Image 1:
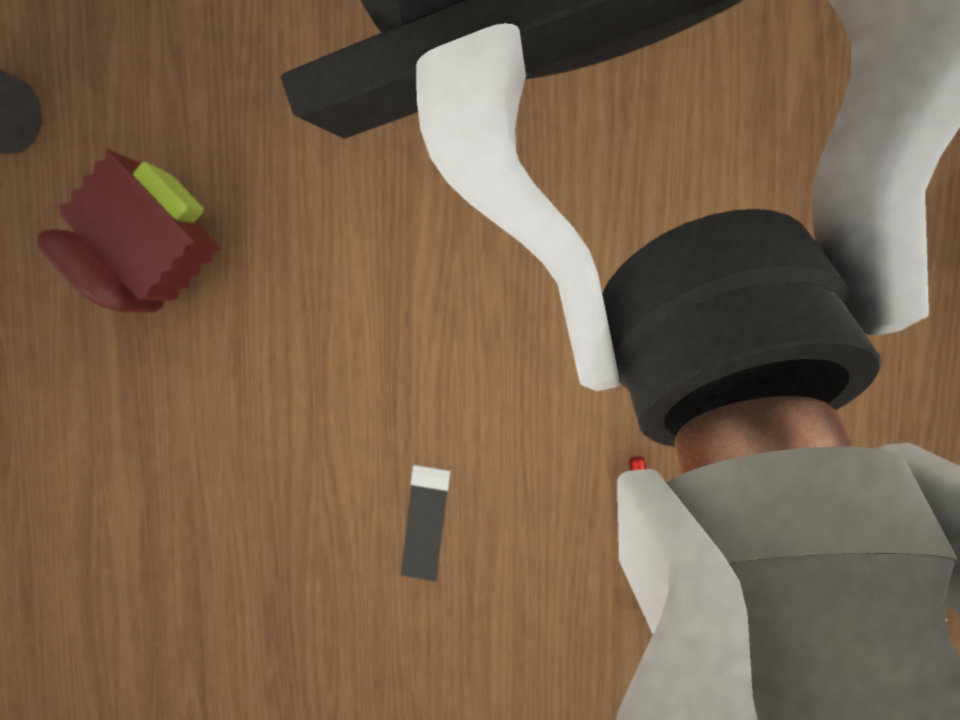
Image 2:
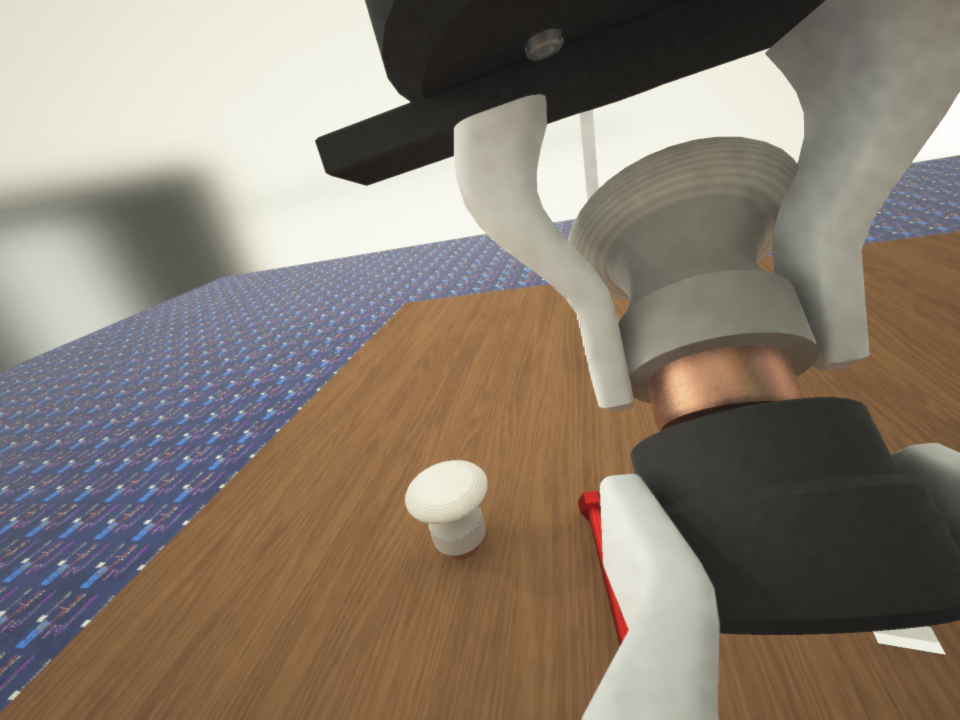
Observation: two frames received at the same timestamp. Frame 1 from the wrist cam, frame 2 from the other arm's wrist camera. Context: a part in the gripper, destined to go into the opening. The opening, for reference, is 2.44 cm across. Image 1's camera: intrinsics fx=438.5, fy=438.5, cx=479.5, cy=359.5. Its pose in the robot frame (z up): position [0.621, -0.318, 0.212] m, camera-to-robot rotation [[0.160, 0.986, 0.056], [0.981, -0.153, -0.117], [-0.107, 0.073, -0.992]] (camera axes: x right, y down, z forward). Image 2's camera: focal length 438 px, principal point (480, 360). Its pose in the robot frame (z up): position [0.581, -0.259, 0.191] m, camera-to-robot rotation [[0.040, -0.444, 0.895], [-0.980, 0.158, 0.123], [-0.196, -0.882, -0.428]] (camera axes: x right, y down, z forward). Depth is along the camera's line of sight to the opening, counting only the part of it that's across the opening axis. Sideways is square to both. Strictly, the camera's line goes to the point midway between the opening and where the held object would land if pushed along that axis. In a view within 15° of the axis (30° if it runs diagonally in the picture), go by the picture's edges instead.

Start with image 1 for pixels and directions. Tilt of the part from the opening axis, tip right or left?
Right
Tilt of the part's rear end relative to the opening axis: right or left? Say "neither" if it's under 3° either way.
Left
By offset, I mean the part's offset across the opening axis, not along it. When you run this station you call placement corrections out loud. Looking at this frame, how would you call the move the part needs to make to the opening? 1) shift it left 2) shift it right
2
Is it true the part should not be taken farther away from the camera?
Yes
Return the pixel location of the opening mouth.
(750, 406)
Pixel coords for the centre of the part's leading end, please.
(749, 428)
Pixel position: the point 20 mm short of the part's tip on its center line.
(801, 578)
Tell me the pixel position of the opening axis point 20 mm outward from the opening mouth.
(817, 551)
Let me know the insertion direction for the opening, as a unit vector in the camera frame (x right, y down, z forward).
[-0.06, -0.82, 0.56]
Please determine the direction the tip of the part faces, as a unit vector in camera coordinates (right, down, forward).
[0.01, -0.84, 0.54]
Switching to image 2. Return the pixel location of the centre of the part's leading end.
(728, 424)
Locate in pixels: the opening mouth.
(736, 435)
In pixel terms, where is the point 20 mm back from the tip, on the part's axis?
(699, 317)
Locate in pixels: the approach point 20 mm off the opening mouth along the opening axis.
(696, 323)
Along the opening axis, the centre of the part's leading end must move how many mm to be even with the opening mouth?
3 mm
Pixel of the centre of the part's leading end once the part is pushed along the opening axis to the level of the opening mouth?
(733, 439)
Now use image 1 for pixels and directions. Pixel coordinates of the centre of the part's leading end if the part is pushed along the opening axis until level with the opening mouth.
(743, 413)
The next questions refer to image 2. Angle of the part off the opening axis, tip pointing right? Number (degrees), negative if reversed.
-4
